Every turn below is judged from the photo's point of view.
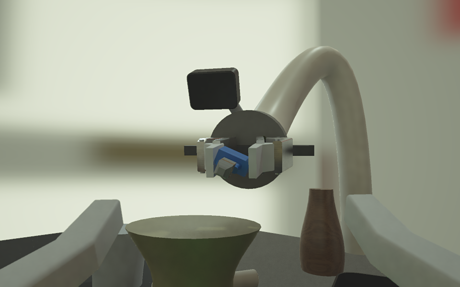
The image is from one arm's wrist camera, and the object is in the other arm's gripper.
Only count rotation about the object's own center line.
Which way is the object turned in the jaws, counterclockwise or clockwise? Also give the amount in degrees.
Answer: clockwise, 24°

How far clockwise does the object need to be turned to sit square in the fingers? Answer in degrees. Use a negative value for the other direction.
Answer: -24
